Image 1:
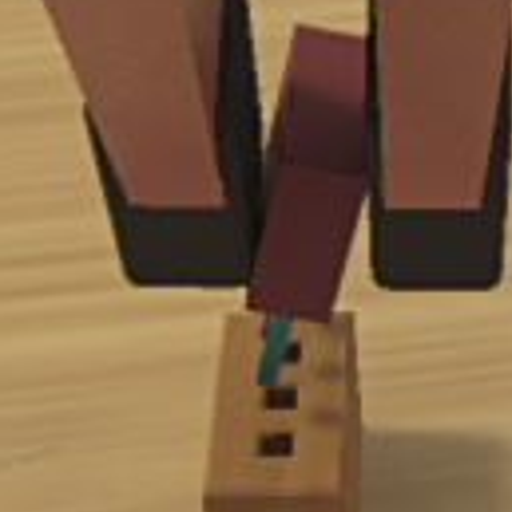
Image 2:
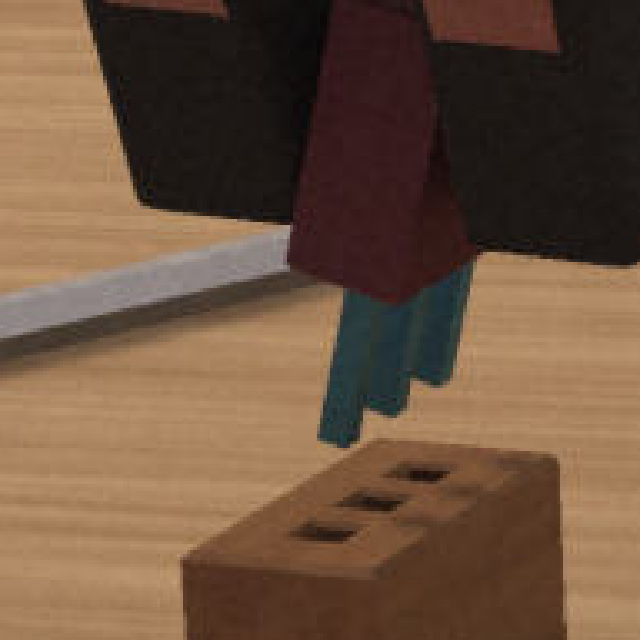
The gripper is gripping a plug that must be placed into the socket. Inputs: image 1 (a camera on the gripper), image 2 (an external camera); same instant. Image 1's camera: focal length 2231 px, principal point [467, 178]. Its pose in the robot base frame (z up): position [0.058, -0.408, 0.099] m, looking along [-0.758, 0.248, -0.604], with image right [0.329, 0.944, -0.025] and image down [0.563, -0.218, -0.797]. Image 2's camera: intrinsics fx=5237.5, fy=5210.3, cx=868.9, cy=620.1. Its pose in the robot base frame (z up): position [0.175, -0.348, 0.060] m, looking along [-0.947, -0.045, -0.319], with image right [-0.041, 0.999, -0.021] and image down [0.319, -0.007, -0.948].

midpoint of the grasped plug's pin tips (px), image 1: [270, 332]
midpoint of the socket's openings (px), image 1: [281, 395]
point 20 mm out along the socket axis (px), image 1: [259, 186]
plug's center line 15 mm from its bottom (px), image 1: [309, 182]
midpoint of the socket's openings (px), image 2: [374, 500]
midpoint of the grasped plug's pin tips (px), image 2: [385, 408]
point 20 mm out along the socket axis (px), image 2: [353, 96]
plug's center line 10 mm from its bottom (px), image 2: [422, 221]
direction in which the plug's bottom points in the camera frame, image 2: [-0.22, 0.88, 0.42]
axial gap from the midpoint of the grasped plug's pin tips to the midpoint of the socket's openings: 4 mm
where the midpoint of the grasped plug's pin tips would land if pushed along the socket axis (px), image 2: [389, 481]
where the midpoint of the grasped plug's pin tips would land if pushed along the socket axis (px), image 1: [274, 369]
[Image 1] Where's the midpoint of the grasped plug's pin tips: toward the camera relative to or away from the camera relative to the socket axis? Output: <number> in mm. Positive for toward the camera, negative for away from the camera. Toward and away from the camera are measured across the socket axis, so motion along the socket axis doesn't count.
-3
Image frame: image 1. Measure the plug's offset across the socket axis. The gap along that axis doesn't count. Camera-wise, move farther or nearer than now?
Nearer
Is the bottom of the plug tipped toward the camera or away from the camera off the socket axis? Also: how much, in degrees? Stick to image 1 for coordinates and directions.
4° away
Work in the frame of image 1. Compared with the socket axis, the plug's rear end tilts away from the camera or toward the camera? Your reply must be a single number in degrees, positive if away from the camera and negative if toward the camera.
-4
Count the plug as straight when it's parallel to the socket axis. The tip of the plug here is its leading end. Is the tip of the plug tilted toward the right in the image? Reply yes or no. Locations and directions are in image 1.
no
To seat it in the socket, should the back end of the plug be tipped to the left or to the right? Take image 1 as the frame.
left
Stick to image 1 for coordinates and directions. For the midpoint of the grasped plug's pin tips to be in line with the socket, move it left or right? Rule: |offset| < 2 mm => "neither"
neither
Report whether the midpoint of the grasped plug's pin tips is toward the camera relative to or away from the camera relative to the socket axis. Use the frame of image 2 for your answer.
away
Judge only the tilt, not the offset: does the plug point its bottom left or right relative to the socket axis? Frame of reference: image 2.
left
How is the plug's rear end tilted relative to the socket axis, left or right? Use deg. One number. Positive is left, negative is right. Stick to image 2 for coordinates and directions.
-13
